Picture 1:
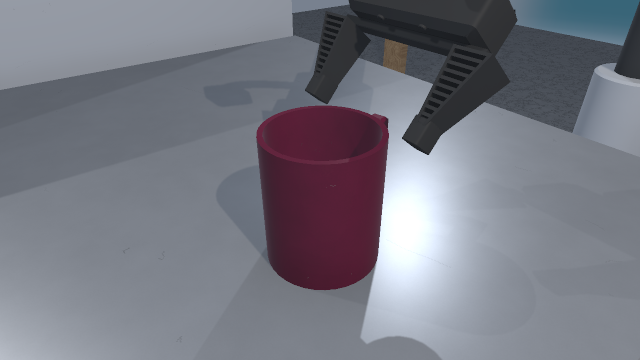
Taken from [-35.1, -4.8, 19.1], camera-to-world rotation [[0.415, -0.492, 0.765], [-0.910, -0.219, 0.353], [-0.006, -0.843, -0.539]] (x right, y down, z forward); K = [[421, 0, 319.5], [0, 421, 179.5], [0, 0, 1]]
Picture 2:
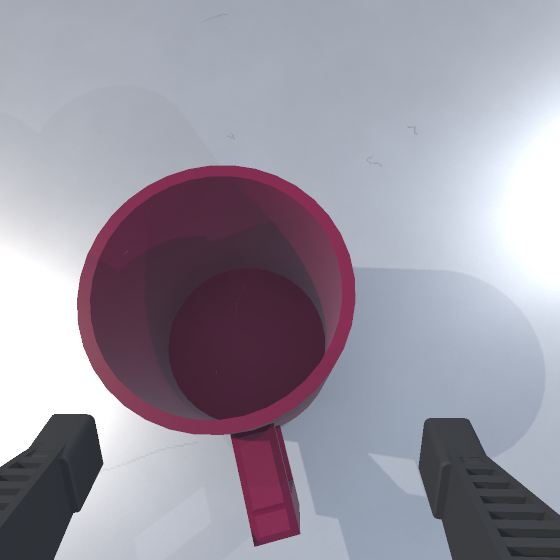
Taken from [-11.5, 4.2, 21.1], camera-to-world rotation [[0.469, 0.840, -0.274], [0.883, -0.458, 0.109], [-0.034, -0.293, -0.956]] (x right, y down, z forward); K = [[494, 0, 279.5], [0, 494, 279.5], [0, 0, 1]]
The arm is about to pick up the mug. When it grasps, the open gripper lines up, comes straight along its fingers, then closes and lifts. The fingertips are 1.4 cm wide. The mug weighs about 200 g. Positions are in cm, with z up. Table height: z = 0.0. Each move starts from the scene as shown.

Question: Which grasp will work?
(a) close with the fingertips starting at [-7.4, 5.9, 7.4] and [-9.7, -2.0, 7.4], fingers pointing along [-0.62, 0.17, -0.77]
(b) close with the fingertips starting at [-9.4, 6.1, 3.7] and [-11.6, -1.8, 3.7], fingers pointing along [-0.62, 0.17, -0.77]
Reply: (b)

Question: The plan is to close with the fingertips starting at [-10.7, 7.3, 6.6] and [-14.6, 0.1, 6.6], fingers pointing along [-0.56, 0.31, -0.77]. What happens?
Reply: It's held firmly, and lifts cleanly.

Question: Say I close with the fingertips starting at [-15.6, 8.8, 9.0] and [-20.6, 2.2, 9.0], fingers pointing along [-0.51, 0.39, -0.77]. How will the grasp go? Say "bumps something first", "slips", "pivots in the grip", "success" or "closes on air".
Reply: slips

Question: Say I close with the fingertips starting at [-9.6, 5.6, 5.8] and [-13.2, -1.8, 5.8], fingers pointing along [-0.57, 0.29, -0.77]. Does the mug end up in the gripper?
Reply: Yes

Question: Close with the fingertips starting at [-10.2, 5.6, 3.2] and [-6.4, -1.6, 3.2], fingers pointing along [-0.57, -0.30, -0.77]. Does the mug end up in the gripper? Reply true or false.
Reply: false
